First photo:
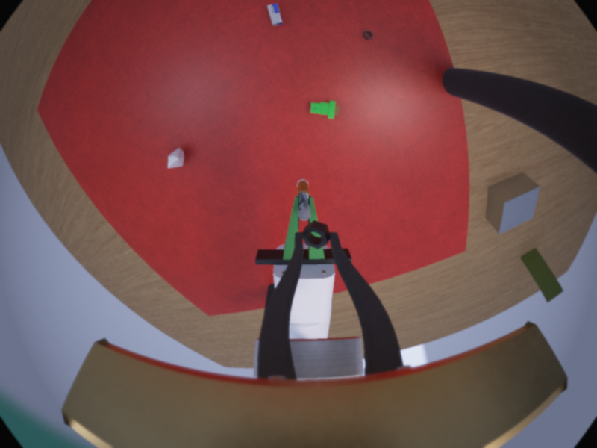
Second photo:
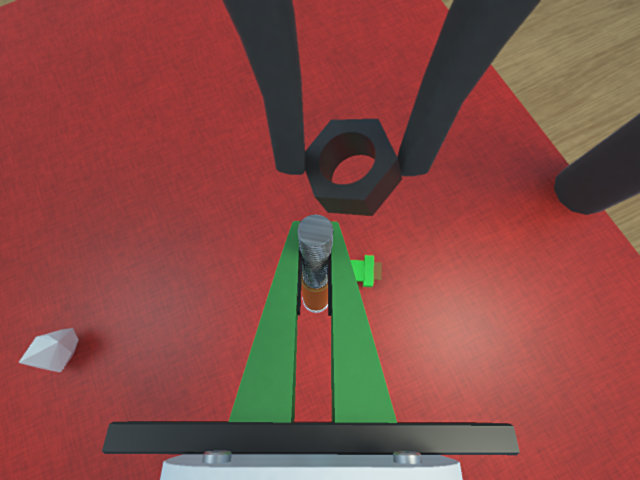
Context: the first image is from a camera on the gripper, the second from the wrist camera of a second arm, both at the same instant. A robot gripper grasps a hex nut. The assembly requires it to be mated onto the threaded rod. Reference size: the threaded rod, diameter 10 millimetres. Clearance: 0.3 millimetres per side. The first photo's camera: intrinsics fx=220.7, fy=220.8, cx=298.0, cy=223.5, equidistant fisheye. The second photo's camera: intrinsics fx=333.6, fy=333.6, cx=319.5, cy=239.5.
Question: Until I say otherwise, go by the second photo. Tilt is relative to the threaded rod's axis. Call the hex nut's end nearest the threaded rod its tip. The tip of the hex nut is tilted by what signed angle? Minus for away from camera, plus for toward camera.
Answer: -10°
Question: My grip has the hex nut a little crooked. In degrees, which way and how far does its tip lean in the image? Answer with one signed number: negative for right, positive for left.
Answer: -18°
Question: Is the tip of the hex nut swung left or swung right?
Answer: It's swung right.
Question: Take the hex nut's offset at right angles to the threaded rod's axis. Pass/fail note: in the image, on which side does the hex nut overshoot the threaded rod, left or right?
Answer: Right
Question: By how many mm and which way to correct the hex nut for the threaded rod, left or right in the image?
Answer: 8.5 mm left
